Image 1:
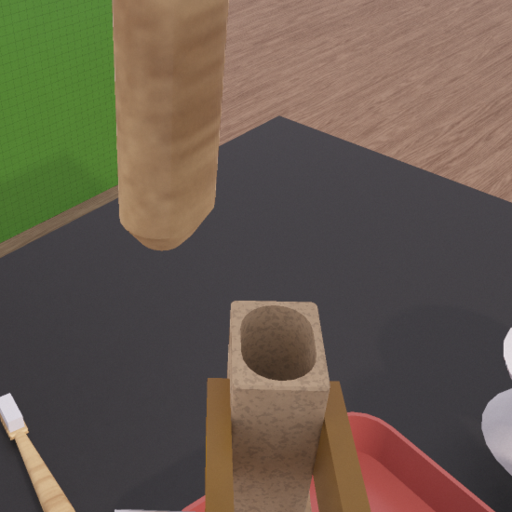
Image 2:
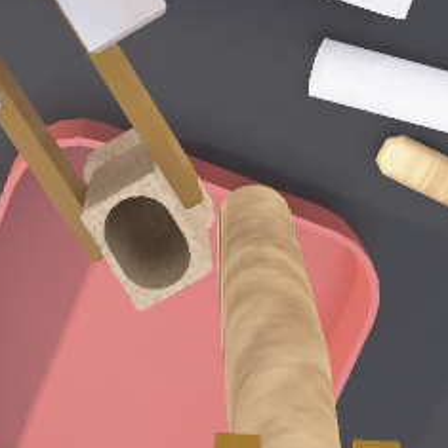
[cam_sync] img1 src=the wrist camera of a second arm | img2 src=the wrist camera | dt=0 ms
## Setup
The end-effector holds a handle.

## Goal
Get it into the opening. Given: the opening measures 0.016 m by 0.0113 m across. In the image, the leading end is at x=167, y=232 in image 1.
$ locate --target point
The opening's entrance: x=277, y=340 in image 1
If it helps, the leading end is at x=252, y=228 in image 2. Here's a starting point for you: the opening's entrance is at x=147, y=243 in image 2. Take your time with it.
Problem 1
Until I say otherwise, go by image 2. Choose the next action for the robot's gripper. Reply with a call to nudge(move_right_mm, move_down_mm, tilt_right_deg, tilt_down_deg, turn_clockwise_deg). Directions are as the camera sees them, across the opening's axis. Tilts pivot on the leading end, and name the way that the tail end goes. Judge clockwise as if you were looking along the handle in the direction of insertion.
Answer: nudge(-15.2, 7.1, 1, -2, -33)
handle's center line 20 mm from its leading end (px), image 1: x=170, y=98
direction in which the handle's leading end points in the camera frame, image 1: [-0.02, 0.78, 0.63]
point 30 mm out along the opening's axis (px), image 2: x=144, y=295
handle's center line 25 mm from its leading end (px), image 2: x=260, y=280
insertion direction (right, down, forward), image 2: [0.03, -0.22, 0.97]
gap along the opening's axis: 19.3 mm
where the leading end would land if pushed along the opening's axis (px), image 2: x=244, y=200
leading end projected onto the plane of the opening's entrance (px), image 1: x=169, y=330
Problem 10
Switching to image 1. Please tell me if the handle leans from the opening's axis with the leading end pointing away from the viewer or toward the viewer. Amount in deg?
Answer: 1° toward
